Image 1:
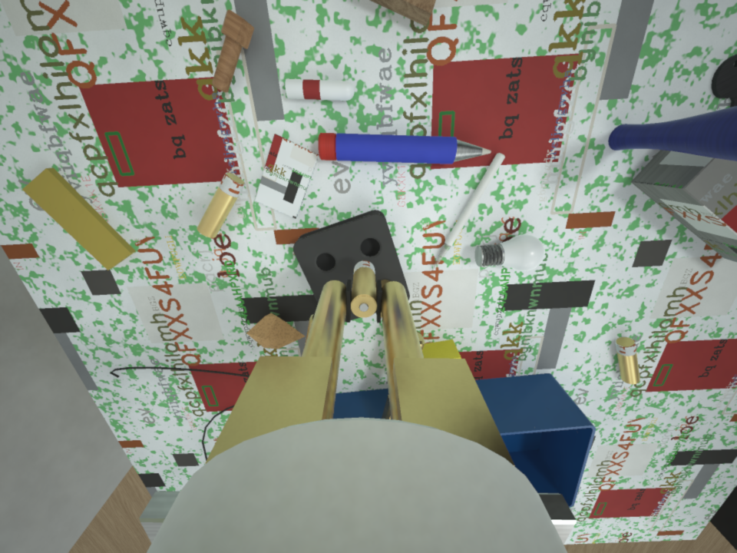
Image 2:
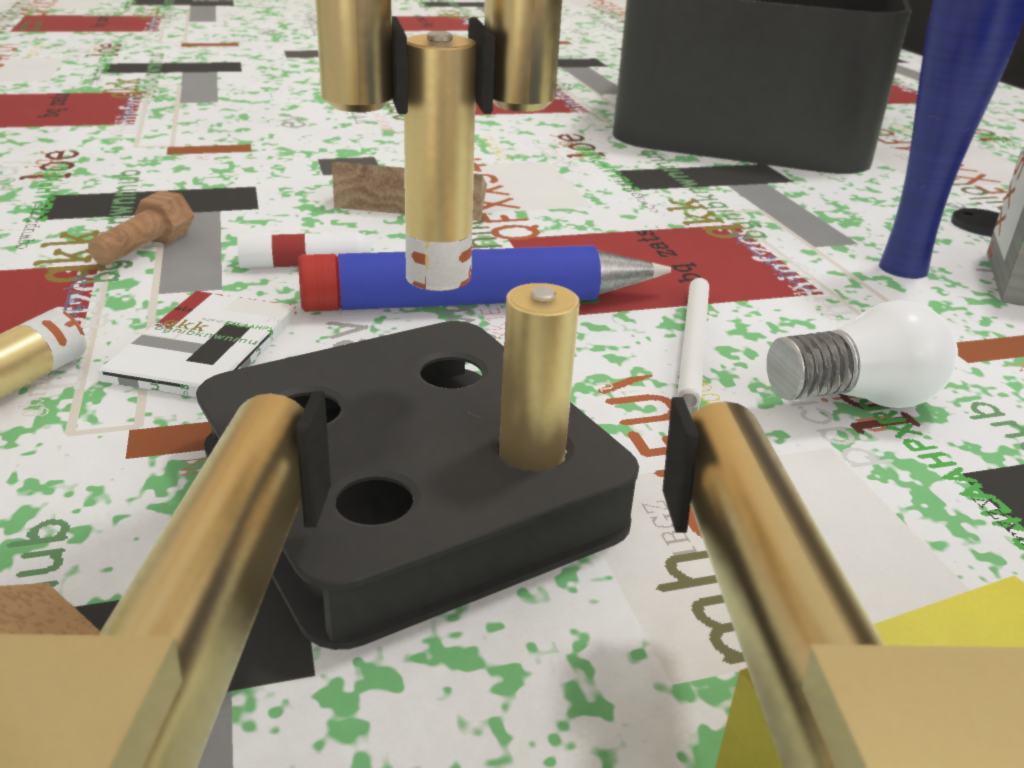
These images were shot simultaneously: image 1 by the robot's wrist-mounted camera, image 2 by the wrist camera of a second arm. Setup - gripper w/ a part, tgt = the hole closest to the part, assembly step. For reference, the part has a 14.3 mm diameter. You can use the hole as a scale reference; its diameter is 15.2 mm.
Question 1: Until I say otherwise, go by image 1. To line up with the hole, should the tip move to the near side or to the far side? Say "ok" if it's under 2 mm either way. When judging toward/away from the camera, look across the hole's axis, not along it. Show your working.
Image 1: tip at (364, 270), hole at (370, 247)
Image 2: tip at (438, 278), hole at (451, 369)
Let g be the gap along the axis, d the offset away from image 1's camera, and s the offset to the right in image 1
s ≈ -4.4 mm
In image 1 it looks 15.1 mm out along the axis: 0.31 g + 0.95 d + 0.03 s = 15.1
In image 2 it looks 20.1 mm out along the axis: 0.86 g - 0.49 d + 0.09 s = 20.1
Solving: g = 27.8 mm, d = 7.0 mm
So: near side
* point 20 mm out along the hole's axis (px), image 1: (370, 256)
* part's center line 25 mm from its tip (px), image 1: (364, 286)
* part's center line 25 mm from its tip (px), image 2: (439, 167)
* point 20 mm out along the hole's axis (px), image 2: (452, 294)
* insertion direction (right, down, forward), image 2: [-0.05, 0.86, 0.51]
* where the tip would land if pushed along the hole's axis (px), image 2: (437, 385)
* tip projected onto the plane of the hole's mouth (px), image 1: (364, 256)
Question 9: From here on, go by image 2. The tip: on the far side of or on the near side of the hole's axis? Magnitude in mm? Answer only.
7.6 mm to the near side
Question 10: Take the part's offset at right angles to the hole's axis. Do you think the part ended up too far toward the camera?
Yes
